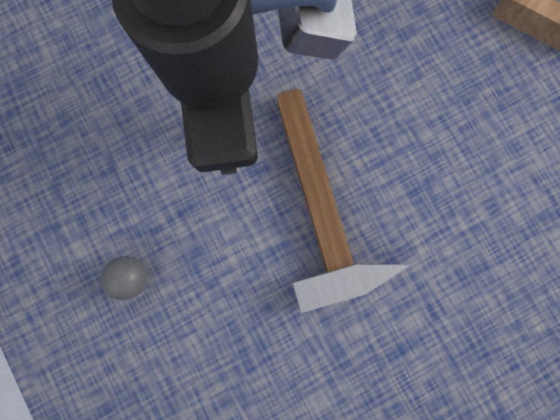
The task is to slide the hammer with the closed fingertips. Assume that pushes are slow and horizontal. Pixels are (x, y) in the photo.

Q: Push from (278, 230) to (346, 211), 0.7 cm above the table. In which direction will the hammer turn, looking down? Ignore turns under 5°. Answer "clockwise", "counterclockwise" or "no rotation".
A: clockwise
